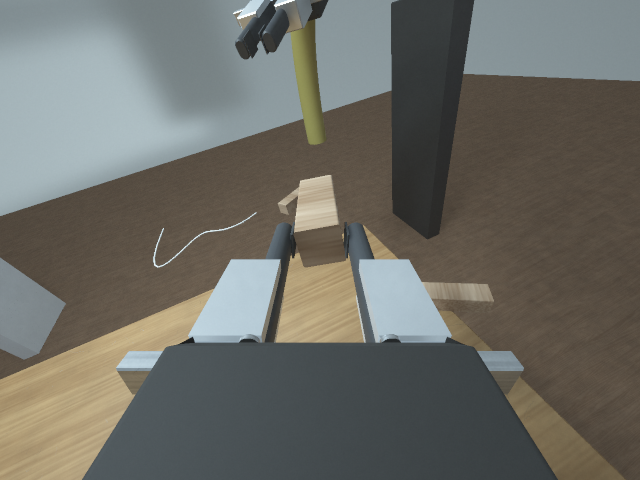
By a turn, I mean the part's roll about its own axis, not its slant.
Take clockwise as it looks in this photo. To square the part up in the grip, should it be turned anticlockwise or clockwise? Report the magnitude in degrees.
11° clockwise
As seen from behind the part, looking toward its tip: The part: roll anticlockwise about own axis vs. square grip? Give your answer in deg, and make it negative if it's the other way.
+11
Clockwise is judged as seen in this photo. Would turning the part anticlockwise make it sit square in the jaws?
no
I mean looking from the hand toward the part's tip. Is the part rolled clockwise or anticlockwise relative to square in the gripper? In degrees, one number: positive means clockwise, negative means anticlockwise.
-11
